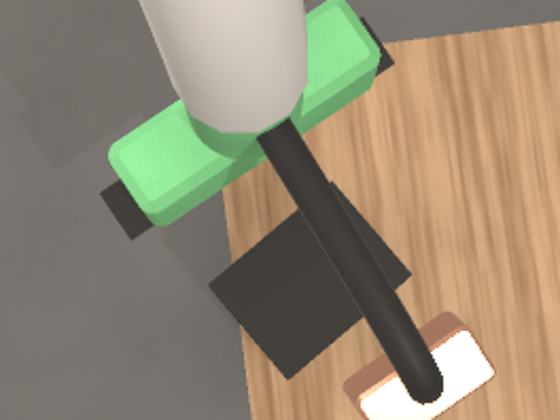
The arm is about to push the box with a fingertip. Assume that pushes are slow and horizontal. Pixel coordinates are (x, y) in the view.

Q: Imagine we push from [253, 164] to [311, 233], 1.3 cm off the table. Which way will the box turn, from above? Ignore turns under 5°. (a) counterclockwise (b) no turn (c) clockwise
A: c
